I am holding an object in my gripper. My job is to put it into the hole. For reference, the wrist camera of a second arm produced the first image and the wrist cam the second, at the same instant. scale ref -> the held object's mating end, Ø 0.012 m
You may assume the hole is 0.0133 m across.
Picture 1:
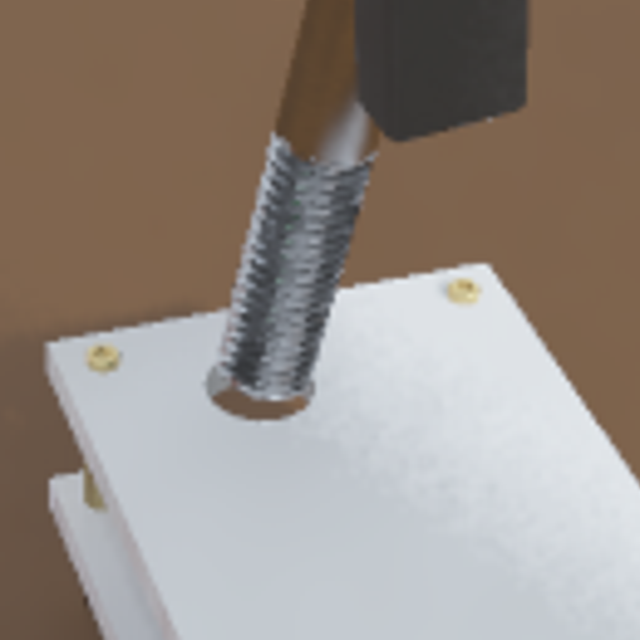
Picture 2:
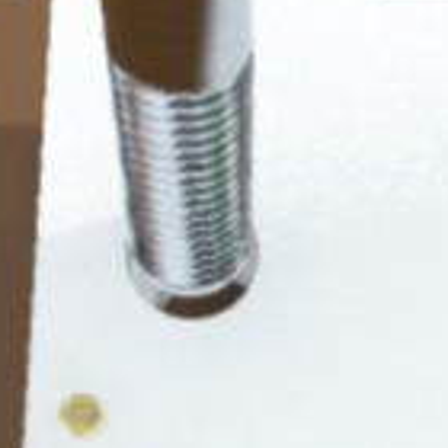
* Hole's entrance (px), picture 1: (260, 385)
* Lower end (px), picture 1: (263, 370)
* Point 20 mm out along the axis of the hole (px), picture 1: (267, 253)
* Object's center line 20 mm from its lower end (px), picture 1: (298, 239)
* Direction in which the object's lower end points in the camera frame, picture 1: [-0.16, 0.74, 0.66]
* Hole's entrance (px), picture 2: (192, 254)
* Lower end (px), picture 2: (190, 243)
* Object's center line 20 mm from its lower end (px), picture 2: (184, 132)
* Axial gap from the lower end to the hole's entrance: 2.5 mm
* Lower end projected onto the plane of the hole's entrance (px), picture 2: (192, 251)
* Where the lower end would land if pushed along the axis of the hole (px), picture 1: (262, 385)

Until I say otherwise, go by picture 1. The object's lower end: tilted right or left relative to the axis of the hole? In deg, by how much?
Left, 9°

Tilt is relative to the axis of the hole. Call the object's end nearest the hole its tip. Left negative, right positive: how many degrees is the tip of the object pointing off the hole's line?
-9°

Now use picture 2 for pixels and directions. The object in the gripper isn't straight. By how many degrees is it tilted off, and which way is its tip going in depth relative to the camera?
7°, tip toward the camera

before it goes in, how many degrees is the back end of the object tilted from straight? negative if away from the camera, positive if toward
-7°
